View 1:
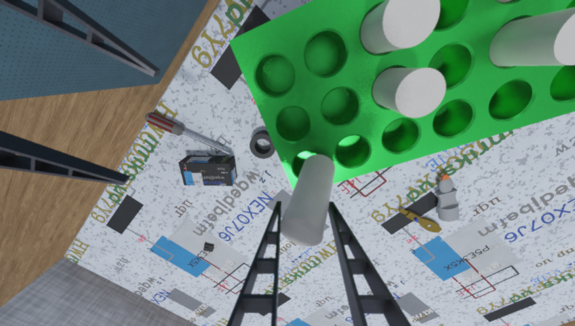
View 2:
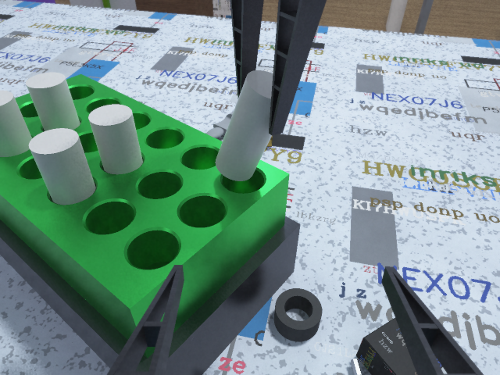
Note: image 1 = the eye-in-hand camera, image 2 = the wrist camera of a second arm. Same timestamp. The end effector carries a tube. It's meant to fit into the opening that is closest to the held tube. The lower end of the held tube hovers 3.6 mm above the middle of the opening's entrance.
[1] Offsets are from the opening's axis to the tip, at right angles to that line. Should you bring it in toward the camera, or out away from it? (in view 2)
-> In toward the camera
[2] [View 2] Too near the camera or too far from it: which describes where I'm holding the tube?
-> Too far from it.
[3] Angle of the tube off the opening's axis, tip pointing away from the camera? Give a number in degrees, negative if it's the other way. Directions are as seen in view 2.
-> 7
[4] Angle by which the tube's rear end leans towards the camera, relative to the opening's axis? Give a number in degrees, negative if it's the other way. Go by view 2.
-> 7
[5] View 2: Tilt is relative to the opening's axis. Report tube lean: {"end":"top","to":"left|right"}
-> {"end":"top","to":"right"}
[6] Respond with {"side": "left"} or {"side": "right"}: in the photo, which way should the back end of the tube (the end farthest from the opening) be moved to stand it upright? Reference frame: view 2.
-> {"side": "left"}
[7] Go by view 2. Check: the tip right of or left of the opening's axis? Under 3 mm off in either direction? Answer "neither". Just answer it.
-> left
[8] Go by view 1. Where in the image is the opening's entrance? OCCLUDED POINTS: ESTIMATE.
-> [308, 166]
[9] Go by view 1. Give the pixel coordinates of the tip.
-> [319, 166]
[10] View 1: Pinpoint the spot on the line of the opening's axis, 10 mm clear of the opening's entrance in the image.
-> [309, 172]
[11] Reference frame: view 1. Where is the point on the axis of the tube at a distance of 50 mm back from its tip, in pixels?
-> [304, 219]
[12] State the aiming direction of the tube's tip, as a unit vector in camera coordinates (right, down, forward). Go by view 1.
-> [0.29, -0.59, 0.76]
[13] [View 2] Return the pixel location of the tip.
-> [234, 167]
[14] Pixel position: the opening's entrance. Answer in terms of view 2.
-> [243, 178]
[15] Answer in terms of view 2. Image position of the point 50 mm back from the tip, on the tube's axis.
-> [263, 99]
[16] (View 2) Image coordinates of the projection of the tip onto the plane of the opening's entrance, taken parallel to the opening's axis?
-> [234, 172]
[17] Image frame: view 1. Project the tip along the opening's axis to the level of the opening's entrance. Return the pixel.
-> [319, 164]
